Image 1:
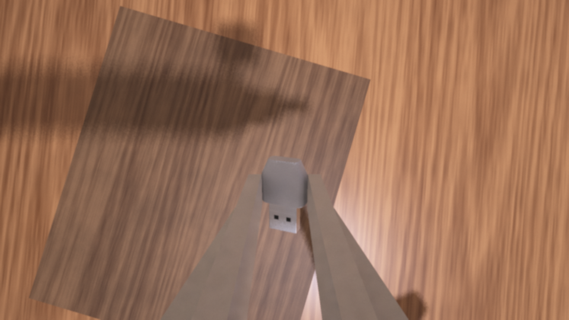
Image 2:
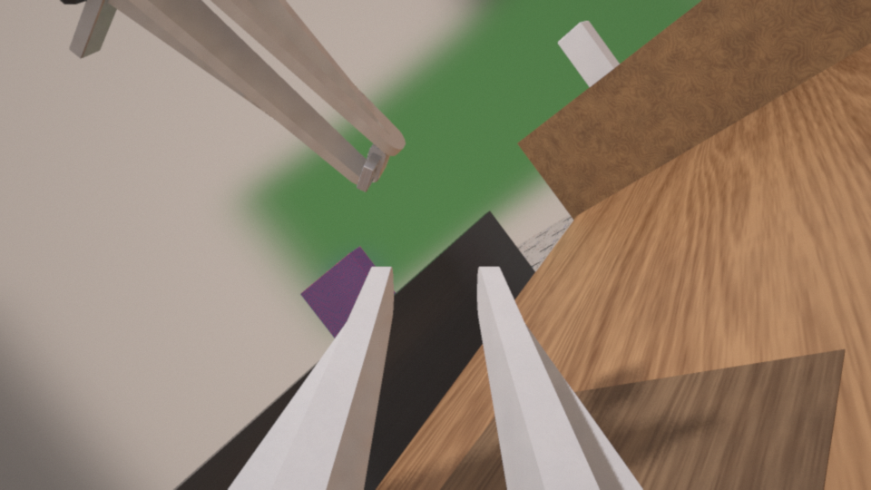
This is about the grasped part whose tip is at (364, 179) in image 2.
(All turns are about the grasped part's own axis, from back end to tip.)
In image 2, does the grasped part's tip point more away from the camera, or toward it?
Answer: toward
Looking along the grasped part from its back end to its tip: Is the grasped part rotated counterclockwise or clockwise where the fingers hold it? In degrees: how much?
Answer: 23° clockwise
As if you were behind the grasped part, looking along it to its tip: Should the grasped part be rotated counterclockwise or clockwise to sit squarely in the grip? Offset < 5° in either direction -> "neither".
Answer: counterclockwise
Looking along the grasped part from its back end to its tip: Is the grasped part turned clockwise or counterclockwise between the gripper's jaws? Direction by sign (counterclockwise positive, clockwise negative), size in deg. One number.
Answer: -23
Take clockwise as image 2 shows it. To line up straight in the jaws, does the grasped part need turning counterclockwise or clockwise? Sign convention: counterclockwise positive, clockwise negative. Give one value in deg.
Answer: -23
